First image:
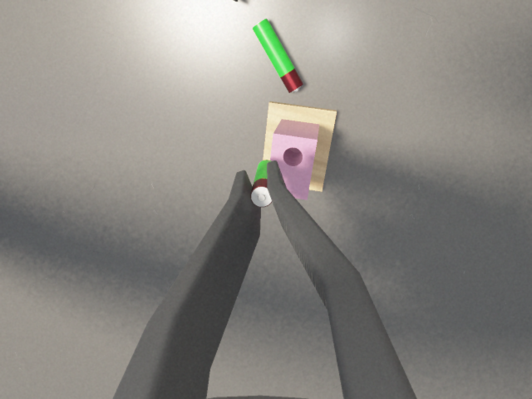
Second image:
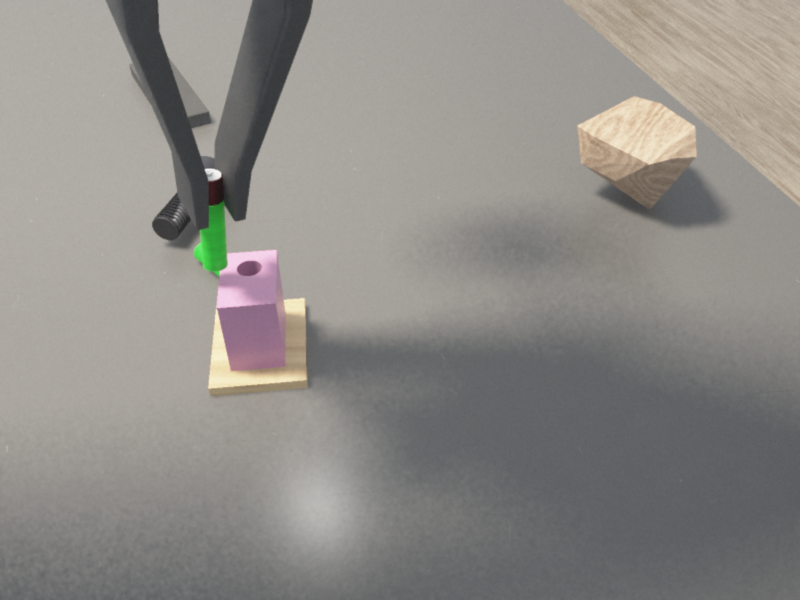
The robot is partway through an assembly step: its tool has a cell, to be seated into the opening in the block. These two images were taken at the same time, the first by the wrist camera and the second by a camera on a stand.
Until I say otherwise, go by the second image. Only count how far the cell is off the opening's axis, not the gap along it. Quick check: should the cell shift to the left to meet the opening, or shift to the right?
It should shift to the right.
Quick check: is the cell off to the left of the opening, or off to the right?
It's off to the left.
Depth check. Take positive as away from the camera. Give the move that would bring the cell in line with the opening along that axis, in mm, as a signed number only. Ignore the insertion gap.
+4.1
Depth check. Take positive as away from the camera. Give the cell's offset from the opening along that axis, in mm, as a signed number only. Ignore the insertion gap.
-4.1
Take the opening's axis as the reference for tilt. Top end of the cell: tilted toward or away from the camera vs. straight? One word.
away
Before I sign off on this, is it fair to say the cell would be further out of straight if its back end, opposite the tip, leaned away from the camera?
Yes
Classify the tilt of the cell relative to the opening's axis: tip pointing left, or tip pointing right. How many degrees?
left, 6°
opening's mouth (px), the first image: [292, 156]
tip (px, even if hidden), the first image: [266, 168]
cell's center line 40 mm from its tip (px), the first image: [262, 193]
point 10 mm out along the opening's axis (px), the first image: [291, 162]
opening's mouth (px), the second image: [249, 268]
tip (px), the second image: [215, 265]
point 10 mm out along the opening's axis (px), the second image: [246, 250]
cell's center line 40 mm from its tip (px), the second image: [209, 183]
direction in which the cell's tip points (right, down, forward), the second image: [-0.08, 0.79, 0.61]
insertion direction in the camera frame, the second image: [0.01, 0.75, 0.66]
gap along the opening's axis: 0.80 cm
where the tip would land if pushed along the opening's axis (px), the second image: [218, 279]
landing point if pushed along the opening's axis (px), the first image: [269, 164]
